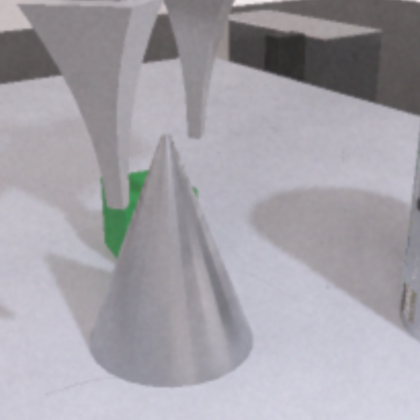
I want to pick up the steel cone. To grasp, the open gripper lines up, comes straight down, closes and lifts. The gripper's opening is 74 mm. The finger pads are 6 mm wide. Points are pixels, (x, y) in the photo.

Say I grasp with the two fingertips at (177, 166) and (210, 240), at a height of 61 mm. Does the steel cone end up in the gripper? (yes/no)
no
